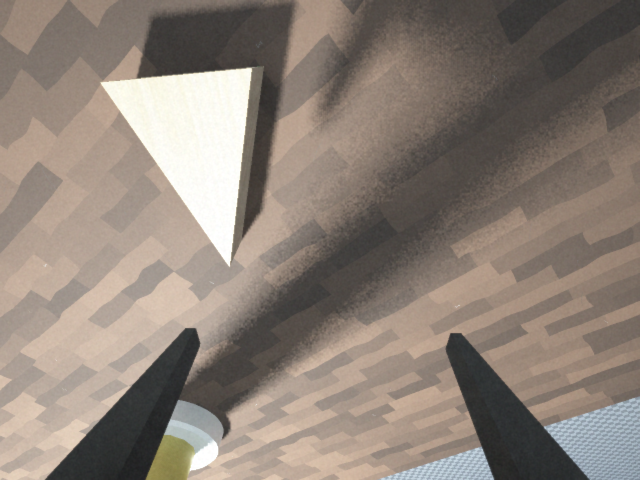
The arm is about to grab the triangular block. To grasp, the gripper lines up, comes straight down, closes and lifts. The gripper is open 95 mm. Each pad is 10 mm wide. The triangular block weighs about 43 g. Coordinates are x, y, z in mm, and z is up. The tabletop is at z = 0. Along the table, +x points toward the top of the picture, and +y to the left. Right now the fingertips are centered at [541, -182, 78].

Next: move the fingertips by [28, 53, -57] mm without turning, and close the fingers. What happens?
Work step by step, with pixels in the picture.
Open fingertips: [121, 204] and [312, 207]
Their height above the table: 20 mm
Way in: clear.
The fingers overlap it by 6 mm from their tips.
Width at the pads: 24 mm
Once gripped, the pads press on it about 20° from head-on.
Weight: about 43 g
Center of mass: [207, 146], 27 mm horizontally from the middle of where it's gripped
The pads can hold that.
Answer: It's held firmly, and lifts cleanly.
